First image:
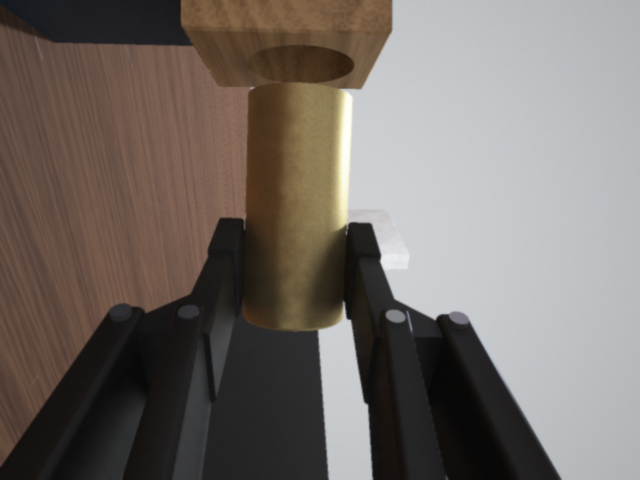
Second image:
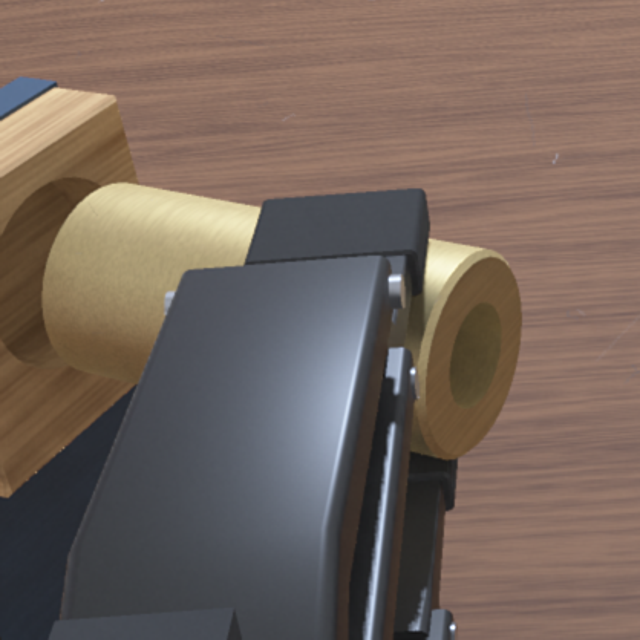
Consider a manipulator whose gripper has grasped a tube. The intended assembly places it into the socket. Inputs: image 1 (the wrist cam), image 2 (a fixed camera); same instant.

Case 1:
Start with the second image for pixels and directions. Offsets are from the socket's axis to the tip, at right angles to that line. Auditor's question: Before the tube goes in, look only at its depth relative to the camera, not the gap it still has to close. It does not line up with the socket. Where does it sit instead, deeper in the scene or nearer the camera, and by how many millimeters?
Deeper in the scene, 1.2 mm
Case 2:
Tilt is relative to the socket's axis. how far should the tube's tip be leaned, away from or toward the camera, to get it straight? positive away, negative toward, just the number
+1.8°
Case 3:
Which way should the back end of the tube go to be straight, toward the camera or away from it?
Toward the camera, by 1.8°.
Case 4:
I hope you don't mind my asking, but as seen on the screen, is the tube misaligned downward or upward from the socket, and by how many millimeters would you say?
Upward, 0.8 mm
